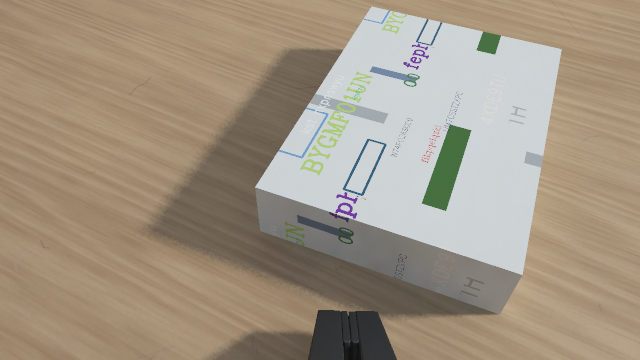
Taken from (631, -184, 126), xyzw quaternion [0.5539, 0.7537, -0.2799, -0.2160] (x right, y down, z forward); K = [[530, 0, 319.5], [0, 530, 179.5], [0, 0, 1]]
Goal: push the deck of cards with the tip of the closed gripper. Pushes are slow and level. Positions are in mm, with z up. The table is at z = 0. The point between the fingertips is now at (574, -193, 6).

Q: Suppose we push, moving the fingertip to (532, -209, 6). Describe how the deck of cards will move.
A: It slides, and turns clockwise by about 15° (seen from above).

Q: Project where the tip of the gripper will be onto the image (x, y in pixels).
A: (331, 188)

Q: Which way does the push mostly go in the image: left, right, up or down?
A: up
